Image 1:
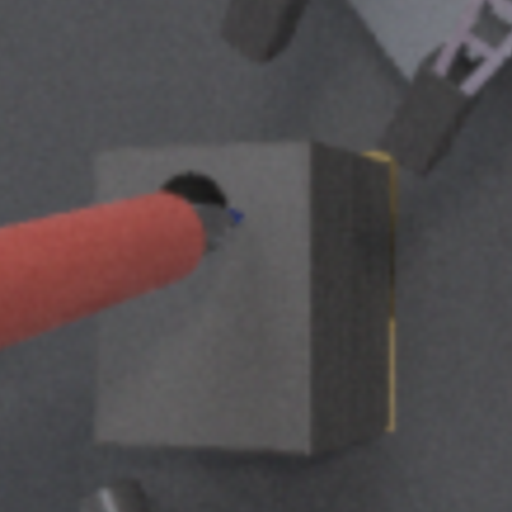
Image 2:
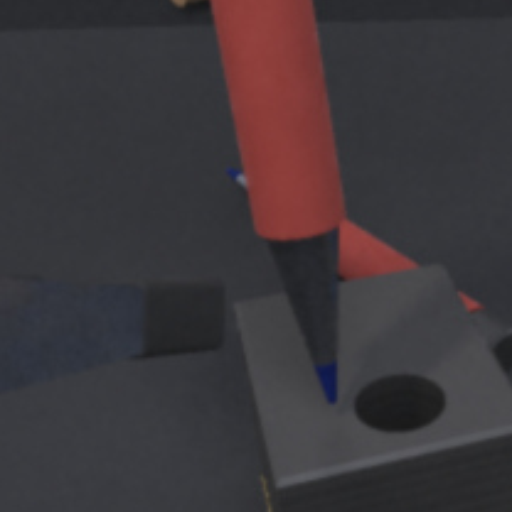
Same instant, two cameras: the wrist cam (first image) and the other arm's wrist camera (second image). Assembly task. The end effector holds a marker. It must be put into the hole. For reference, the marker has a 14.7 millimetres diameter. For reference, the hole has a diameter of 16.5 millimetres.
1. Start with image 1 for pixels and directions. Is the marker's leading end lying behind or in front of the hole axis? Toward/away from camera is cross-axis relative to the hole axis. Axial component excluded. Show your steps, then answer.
Image 1: leading end at x=240, y=214, hole at x=189, y=215
Image 2: leading end at x=332, y=402, hole at x=400, y=402
Let g be the gap along the axis, d the offset away from image 1's camera, and s the offset downward in image 1
s ≈ -1.2 mm
In image 1 it looks -9.3 mm out along the axis: 0.44 g + 0.9 d = -9.3
In image 2 it looks 1.1 mm out along the axis: 0.78 g + 0.05 d + 0.63 s = 1.1
Solving: g = 3.1 mm, d = -11.9 mm
Answer: in front
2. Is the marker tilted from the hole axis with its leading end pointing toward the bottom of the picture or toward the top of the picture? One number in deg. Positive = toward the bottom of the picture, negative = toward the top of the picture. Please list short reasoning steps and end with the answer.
Leading end at x=240, y=214
50 mm back along its center line: x=117, y=252
If it were straight, that would be at x=107, y=198
The difference has a component of 51.9 px toward the bottom of the picture
At about 6.69 px/mm, that's 51.9 / 6.69 = 7.8 mm
Its tail end leans asin(7.8 / 50) = 9° that way, so its leading end points toward the top of the picture
Answer: -9
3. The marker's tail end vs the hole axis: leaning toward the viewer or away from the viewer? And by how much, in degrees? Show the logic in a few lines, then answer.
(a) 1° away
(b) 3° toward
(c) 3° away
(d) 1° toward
Leading end at x=240, y=214
50 mm back along its center line: x=117, y=252
If it were straight, that would be at x=107, y=198
The difference has a component of 13.8 px toward the viewer
At about 5.85 px/mm, that's 13.8 / 5.85 = 2.4 mm
Its tail end leans asin(2.4 / 50) = 3° that way, so its leading end points away from the viewer
Answer: b
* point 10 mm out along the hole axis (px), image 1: x=165, y=212
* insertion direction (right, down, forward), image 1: [0.36, 0.02, 0.93]
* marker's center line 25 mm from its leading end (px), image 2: x=309, y=272
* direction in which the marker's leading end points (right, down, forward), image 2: [0.10, 0.92, 0.38]
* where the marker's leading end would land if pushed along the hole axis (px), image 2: x=334, y=415
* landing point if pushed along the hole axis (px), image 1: x=246, y=215
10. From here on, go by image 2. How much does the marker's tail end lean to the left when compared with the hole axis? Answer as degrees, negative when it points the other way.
3
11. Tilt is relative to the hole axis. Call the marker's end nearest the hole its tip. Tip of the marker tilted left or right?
Right
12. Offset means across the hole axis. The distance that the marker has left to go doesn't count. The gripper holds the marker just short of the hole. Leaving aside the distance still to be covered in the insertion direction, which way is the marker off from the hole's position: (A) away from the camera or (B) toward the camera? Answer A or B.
B
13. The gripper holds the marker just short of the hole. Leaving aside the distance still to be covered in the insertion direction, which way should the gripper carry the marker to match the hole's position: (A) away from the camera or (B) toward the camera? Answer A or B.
A
